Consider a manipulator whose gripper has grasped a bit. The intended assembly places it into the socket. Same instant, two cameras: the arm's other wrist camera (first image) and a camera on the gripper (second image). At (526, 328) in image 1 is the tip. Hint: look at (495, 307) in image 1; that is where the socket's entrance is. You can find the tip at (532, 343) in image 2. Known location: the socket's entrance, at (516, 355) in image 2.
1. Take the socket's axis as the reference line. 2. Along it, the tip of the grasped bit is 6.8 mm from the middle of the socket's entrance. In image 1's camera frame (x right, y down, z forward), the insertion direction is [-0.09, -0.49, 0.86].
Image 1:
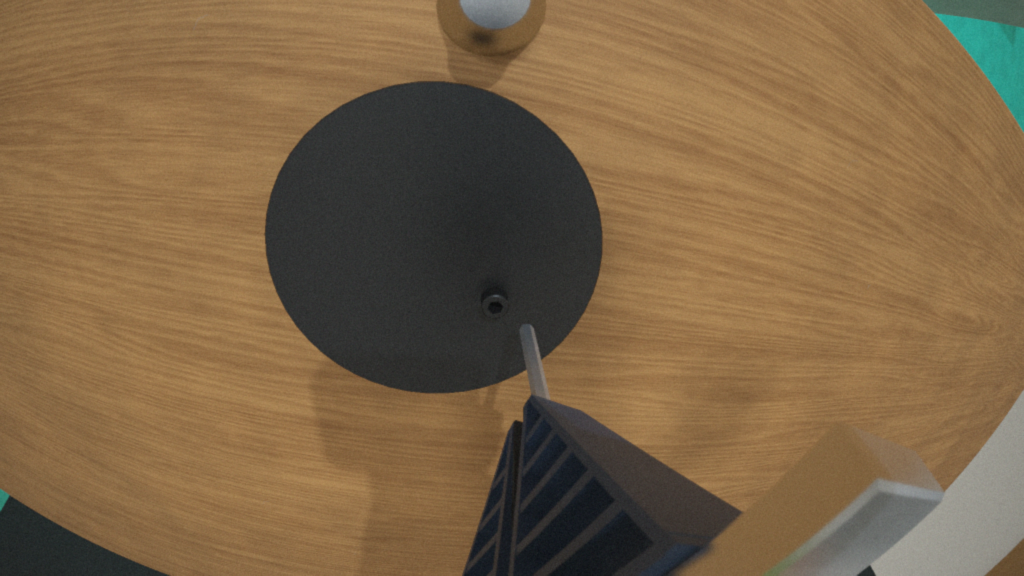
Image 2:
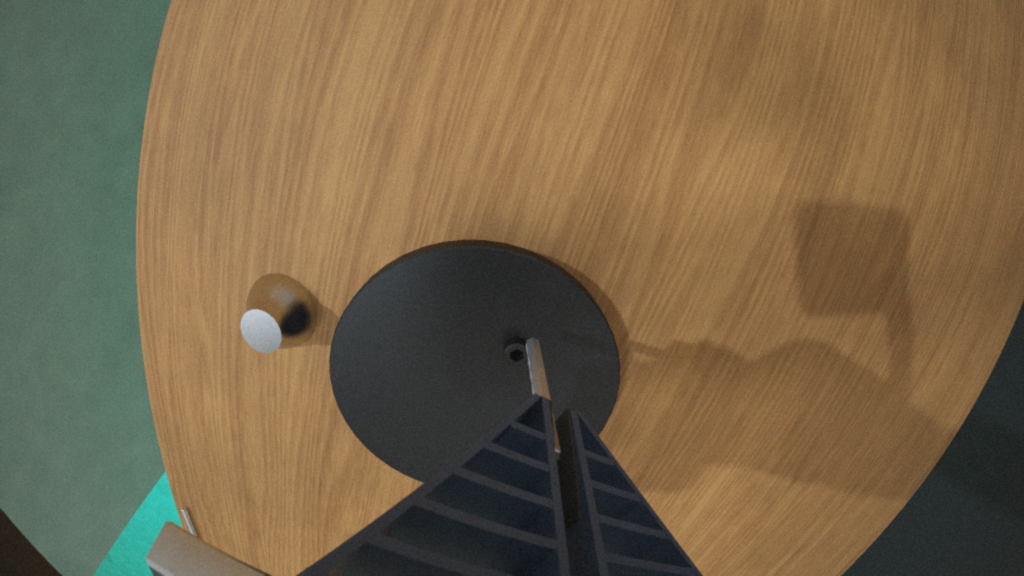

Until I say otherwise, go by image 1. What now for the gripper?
Shift the bit 7.8 mm left and 4.4 mm to the near side. Then guide it straight in.
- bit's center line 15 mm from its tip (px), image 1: (533, 362)
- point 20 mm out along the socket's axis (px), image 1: (500, 349)
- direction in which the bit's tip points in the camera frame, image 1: [-0.09, -0.49, 0.86]
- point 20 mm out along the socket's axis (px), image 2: (520, 391)
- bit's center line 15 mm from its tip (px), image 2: (536, 370)
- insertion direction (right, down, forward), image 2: [-0.04, -0.36, 0.93]
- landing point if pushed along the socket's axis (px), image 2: (530, 332)
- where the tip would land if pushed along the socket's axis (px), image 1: (523, 315)
